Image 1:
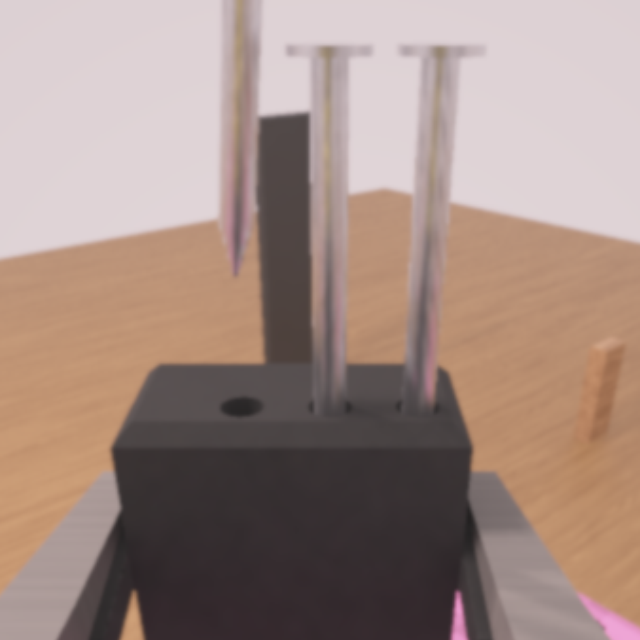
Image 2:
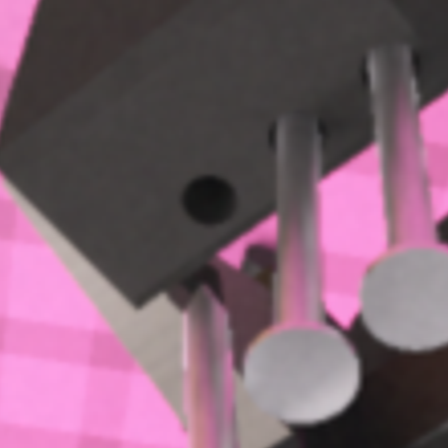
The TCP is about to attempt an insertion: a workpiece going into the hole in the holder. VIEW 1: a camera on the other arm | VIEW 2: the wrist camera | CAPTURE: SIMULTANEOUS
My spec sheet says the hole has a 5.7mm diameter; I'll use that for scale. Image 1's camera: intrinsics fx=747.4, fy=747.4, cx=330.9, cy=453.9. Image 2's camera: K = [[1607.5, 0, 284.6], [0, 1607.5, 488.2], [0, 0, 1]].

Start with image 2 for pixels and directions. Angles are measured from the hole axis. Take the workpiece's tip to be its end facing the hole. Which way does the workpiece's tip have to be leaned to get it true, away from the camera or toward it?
Toward

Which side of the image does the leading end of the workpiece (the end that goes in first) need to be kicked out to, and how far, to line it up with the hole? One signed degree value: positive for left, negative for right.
-4°
